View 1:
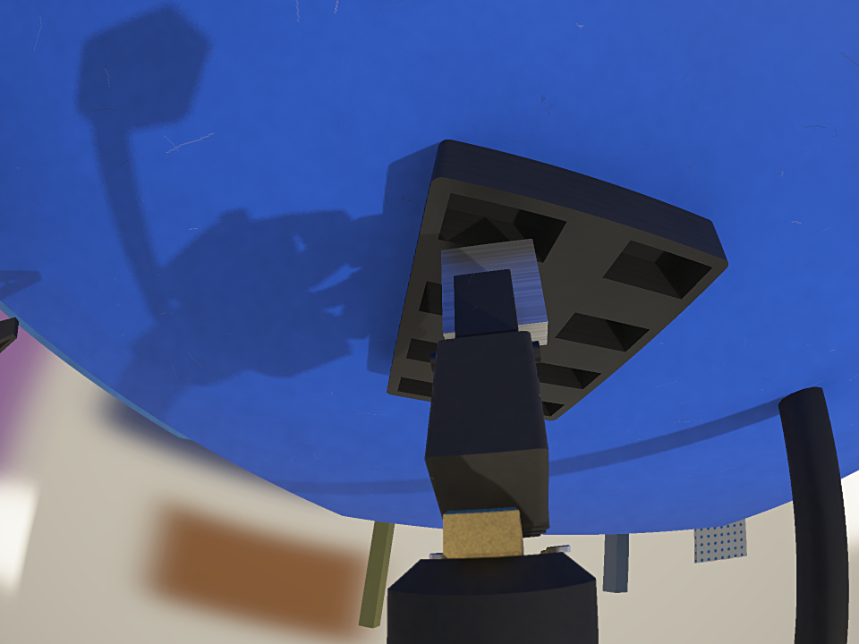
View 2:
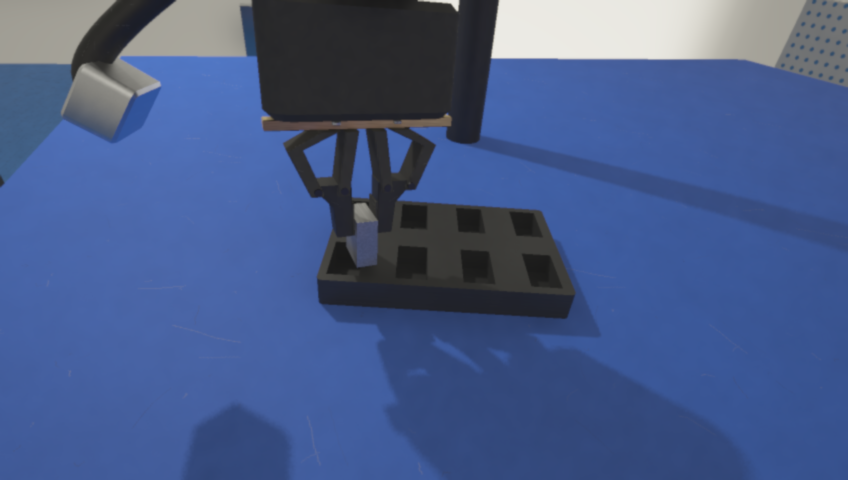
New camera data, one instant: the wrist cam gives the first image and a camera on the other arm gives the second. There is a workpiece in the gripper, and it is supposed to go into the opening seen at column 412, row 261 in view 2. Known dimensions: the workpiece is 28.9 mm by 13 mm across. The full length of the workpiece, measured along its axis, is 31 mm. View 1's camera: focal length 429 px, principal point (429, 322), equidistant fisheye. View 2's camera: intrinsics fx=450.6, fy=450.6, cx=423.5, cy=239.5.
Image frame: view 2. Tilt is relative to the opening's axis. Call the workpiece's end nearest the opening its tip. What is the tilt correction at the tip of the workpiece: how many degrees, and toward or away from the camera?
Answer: 7° away from the camera
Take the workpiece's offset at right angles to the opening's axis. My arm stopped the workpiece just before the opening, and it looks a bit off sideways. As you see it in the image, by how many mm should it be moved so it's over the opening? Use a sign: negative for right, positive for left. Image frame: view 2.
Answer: -34 mm
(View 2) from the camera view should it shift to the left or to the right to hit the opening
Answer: to the right
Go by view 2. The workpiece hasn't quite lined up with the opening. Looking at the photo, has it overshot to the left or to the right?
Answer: It has overshot to the left.
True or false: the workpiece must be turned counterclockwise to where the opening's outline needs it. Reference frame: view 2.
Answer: False
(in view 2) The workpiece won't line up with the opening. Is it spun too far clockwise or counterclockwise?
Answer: It's spun 22° too far counterclockwise.
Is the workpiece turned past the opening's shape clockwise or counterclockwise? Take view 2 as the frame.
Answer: counterclockwise
